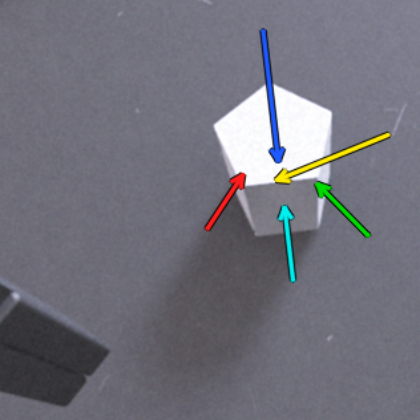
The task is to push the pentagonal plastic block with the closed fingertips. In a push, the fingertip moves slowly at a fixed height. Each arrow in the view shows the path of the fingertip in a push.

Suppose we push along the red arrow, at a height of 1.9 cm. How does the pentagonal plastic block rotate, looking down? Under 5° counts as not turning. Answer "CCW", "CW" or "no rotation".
CW

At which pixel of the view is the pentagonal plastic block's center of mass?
(279, 167)

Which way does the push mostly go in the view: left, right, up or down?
up

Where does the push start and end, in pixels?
From (207, 228) to (242, 175)
